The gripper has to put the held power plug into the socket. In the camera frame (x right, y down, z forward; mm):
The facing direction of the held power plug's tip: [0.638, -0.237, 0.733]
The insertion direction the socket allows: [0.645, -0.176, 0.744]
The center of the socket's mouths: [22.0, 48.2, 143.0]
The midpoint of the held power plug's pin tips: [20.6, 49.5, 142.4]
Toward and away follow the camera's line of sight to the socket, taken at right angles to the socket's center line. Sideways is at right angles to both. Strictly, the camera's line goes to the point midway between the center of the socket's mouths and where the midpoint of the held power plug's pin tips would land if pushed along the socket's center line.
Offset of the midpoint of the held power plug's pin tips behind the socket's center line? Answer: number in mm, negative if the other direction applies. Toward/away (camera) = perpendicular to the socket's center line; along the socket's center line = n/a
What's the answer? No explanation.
1.2
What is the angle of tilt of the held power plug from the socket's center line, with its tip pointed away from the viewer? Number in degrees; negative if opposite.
-2.4
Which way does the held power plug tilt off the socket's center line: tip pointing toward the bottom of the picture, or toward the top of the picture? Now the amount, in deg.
up, 2.6°
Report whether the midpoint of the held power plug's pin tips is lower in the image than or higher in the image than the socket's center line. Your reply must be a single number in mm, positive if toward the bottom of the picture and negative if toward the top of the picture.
0.2
